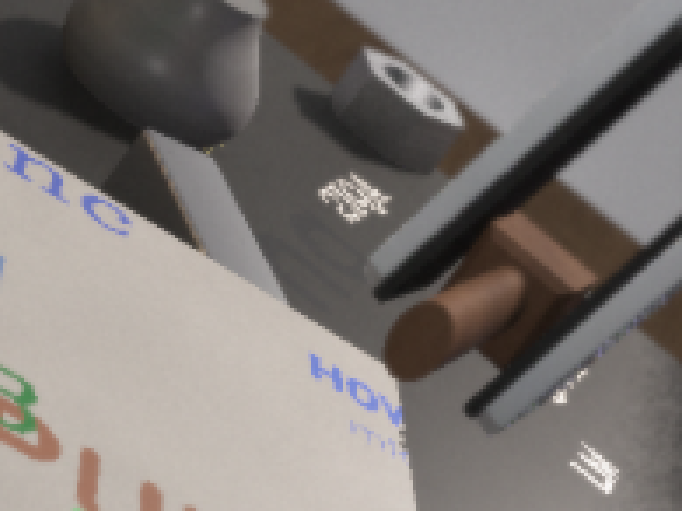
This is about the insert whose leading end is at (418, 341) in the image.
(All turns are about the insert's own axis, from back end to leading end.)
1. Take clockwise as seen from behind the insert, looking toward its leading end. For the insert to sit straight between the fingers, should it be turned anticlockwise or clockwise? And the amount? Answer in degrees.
11° anticlockwise
